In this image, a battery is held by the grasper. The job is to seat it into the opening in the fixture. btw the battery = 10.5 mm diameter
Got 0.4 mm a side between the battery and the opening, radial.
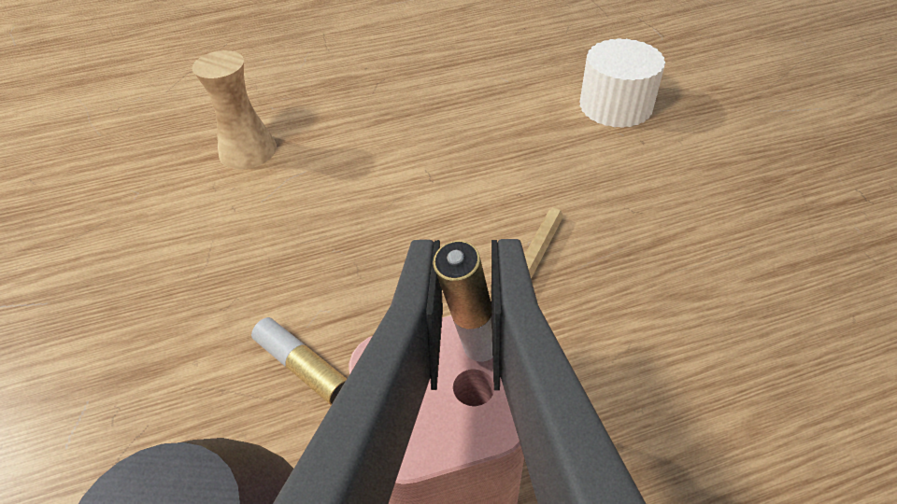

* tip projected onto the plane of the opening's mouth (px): [481, 350]
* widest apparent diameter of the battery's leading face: 36 px
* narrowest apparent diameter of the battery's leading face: 33 px
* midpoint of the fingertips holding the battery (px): [466, 276]
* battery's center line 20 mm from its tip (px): [471, 310]
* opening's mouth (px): [473, 387]

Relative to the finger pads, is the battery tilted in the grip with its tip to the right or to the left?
right

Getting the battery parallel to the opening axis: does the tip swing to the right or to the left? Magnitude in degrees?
8° left

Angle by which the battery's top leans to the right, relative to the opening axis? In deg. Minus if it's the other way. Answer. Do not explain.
-8
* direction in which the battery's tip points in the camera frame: [0.17, 0.55, 0.82]

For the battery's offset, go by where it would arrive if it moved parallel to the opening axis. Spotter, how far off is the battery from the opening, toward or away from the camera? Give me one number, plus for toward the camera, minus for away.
-11.7 mm

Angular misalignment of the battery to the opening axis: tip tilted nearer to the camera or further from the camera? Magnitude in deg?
8° further
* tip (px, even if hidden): [482, 344]
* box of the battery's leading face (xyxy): [464, 328, 499, 361]

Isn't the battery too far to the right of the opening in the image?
Yes

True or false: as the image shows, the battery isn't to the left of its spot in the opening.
True
